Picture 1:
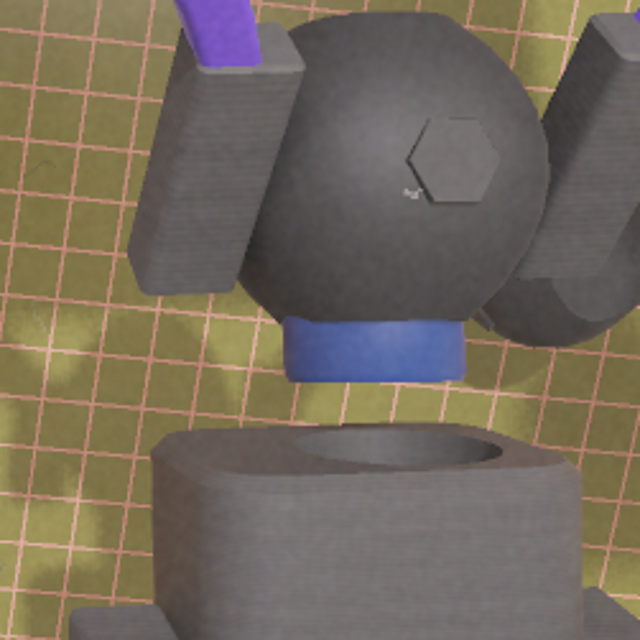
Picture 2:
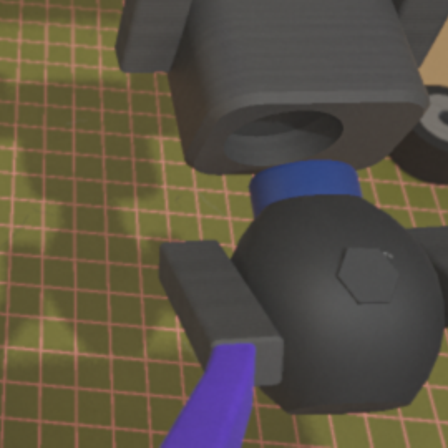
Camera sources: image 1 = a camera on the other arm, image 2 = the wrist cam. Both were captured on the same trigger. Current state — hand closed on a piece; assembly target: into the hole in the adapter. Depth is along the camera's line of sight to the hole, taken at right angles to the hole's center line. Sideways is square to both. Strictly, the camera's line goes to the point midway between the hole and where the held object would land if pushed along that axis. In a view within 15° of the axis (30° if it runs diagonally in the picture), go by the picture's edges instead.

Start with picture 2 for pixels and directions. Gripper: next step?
Tilt the piece's tail end 4 degrees right and 6 degrees towards the camera, pivoting on its tip. Shift the piece 1 mm left and 2 mm towards the camera. Then slide it straight in.
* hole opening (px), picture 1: [395, 446]
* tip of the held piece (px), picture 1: [373, 381]
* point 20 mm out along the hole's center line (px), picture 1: [394, 260]
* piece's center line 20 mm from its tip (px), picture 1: [365, 197]
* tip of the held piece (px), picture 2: [301, 176]
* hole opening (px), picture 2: [282, 139]
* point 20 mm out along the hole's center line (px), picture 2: [311, 245]
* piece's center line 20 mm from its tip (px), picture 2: [323, 291]
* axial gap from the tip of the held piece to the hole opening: 7 mm
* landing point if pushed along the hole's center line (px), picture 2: [291, 141]
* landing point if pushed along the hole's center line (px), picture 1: [374, 445]
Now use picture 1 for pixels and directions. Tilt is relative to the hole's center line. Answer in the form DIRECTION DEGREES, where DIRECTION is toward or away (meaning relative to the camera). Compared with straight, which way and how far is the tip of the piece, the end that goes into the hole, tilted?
toward 7
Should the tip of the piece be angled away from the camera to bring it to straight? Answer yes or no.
yes
